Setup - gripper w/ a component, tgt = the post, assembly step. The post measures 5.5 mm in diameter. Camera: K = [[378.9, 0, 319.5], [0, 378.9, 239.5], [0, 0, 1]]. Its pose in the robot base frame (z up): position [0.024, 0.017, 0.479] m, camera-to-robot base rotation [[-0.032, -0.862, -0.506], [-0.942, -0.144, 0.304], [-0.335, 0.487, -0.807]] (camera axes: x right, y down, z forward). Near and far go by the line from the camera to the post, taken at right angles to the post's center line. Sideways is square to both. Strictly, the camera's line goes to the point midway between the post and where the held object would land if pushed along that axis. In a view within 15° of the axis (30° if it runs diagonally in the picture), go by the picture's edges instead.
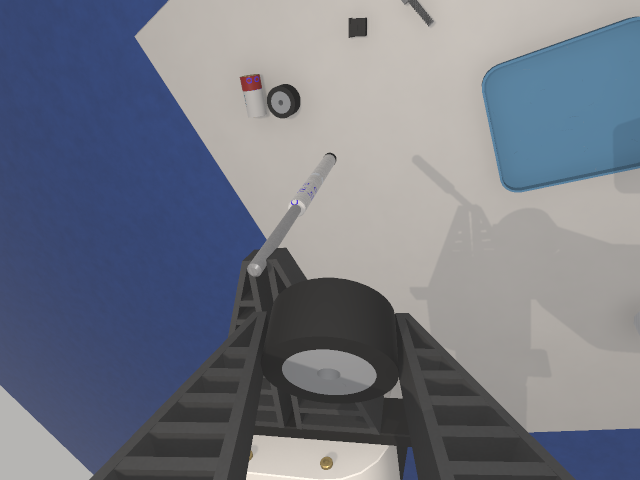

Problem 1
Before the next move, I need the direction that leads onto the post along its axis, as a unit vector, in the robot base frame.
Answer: [-0.07, 0.14, -0.99]
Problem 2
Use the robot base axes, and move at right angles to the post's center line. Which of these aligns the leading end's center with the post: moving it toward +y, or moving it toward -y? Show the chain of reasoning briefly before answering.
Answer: Move to the right ≈ -30.7 mm, along [-0.40, -0.91, -0.10]
Move further from the camera ≈ 5.8 mm, along [-0.91, 0.39, 0.12]
y: -30.7 × -0.91 + 5.8 × 0.39 = 30.2 mm
Final answer: +y
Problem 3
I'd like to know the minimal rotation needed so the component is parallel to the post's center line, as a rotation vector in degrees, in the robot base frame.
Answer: [-6, 17, 3]
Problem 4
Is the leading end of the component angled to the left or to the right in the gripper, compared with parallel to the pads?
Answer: right
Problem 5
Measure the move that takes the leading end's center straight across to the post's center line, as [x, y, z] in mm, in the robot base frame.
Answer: [7.0, 30.2, 3.9]
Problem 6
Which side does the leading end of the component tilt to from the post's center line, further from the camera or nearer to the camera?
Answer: nearer
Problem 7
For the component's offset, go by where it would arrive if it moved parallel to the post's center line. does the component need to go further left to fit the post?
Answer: yes
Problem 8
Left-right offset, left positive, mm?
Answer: -30.7 mm
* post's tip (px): [253, 271]
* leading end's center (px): [333, 315]
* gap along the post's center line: 10.8 mm
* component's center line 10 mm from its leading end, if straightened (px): [327, 336]
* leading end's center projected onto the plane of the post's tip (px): [338, 296]
